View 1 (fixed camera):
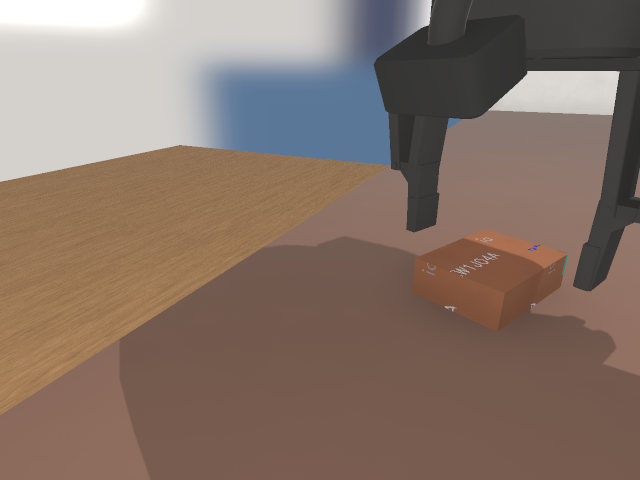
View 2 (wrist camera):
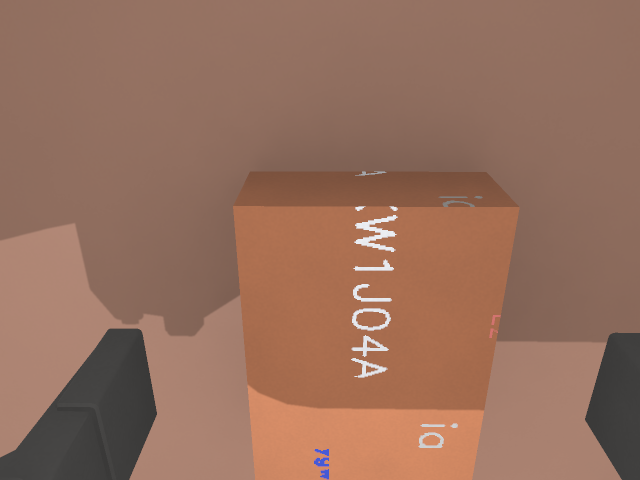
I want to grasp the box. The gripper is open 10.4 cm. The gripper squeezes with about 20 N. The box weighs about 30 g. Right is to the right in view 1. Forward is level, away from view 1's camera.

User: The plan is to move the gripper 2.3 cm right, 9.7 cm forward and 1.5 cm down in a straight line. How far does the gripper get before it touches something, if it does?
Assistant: About 3.9 cm
